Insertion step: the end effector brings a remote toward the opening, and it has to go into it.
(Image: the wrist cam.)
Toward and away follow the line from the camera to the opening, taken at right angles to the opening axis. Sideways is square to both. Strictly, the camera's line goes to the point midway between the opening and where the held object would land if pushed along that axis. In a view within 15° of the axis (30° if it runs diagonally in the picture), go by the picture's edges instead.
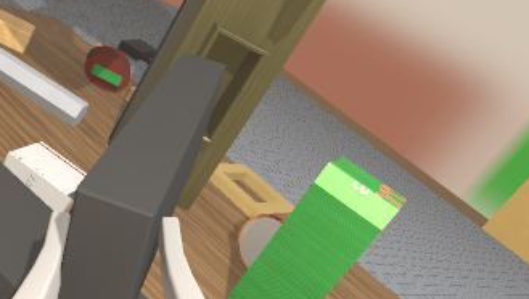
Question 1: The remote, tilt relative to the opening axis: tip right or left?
Right
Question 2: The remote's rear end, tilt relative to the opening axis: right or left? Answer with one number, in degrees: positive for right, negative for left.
-14
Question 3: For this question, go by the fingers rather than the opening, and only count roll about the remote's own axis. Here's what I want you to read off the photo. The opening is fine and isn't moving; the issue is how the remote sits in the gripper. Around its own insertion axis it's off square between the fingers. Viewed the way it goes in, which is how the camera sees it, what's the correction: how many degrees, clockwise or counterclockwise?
10 degrees counterclockwise
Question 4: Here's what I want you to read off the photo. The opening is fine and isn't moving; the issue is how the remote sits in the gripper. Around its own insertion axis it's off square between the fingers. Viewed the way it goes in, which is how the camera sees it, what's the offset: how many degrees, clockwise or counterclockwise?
10 degrees clockwise
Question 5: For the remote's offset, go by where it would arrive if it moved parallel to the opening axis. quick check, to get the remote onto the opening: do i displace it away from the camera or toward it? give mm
away from the camera, 6.3 mm
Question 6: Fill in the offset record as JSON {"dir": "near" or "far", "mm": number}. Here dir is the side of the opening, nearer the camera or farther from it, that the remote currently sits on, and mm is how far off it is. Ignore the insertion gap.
{"dir": "near", "mm": 6.3}
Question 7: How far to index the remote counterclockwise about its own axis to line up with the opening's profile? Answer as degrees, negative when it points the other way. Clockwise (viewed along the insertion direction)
-14
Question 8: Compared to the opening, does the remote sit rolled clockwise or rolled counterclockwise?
Counterclockwise
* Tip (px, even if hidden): (191, 104)
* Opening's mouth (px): (214, 89)
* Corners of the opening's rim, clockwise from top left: (219, 34), (261, 56), (209, 139), (169, 120)
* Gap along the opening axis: 25.6 mm
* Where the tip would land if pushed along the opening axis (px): (185, 86)
